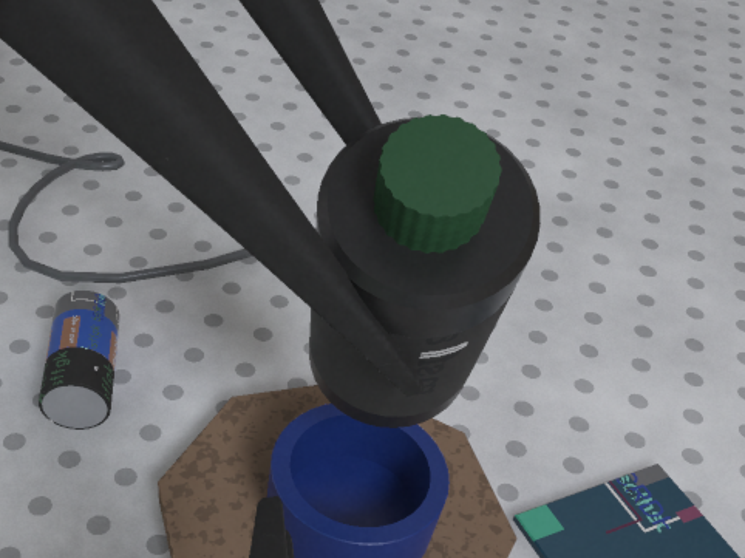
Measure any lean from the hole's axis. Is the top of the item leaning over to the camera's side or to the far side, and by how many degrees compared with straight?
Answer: To the camera's side, 21 degrees.

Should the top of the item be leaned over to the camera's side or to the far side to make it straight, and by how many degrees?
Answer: To the far side, 21 degrees.

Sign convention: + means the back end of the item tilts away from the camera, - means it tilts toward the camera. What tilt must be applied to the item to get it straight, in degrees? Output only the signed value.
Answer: +21

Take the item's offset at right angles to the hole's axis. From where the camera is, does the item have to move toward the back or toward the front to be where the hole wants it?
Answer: front

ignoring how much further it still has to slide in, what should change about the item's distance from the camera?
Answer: make it closer

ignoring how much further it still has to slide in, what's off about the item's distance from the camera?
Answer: it's too far
